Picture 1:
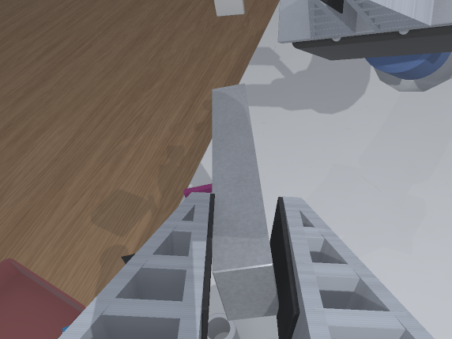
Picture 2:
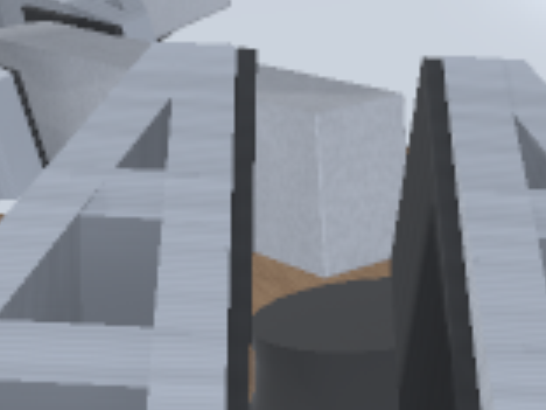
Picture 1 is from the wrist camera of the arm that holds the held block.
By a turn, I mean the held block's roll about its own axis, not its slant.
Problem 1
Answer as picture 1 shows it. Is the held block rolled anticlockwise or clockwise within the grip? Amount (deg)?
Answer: 13° anticlockwise
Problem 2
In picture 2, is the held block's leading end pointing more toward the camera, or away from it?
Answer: Toward
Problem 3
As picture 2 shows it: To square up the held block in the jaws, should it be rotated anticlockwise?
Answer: Yes
